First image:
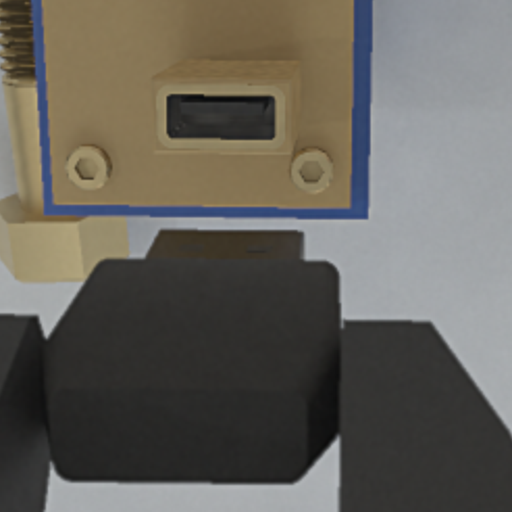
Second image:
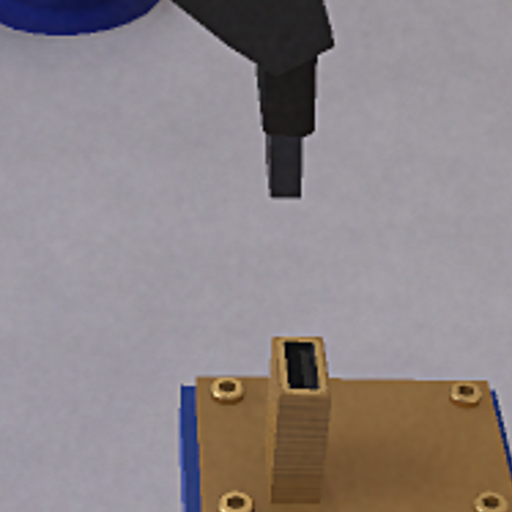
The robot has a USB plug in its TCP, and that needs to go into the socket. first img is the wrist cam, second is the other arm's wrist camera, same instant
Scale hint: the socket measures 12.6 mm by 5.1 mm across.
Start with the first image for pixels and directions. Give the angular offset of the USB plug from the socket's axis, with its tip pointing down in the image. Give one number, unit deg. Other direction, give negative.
-2
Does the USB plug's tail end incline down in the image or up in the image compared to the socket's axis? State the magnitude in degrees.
2° down
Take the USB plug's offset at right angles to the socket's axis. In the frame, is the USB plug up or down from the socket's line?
It's down from the line in the frame.
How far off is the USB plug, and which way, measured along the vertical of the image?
5.9 mm toward the bottom
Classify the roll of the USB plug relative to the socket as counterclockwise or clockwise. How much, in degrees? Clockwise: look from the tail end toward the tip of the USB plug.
0°
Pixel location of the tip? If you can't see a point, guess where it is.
(232, 255)
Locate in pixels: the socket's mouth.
(221, 117)
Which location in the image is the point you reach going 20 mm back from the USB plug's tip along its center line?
(206, 344)
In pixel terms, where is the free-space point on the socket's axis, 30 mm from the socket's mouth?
(184, 162)
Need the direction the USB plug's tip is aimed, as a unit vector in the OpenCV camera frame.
[0.01, -0.31, 0.95]
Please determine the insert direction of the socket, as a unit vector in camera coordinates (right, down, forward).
[0.02, -0.27, 0.96]
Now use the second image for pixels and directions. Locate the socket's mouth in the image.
(301, 365)
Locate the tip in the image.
(282, 175)
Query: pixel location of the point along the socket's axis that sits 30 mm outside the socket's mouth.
(314, 215)
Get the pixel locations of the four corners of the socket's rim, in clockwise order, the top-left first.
(283, 341), (313, 342), (320, 389), (288, 389)
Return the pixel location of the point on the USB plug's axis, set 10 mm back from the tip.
(284, 116)
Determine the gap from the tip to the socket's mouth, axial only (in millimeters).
40.2
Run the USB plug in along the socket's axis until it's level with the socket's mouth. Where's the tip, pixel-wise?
(268, 384)
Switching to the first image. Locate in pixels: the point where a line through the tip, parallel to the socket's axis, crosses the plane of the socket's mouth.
(267, 168)
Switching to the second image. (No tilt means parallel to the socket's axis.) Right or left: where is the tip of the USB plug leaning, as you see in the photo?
right
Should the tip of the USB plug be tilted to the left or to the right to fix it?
The tip should be tilted to the left.
